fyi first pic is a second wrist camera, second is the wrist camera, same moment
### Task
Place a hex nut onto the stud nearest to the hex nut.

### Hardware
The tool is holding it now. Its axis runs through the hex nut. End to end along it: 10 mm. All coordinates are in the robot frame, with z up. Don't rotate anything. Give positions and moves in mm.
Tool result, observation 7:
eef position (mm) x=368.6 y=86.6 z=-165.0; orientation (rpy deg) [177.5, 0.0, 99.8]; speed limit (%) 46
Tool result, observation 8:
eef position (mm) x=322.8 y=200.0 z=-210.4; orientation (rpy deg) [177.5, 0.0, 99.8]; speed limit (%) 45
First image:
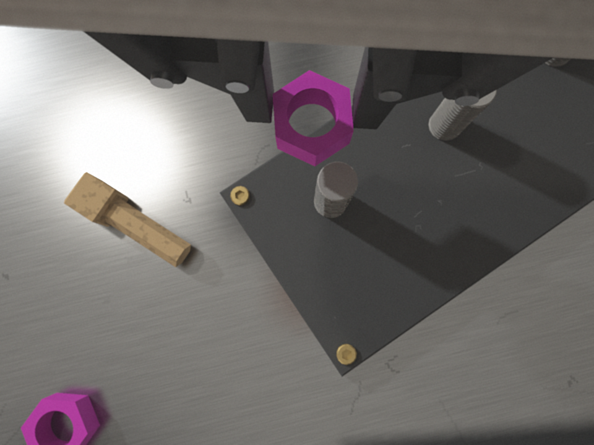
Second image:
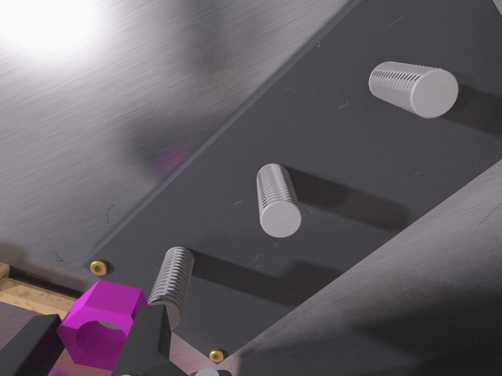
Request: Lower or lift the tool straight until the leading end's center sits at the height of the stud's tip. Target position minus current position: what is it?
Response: x=0.0 y=0.0 z=-9.8
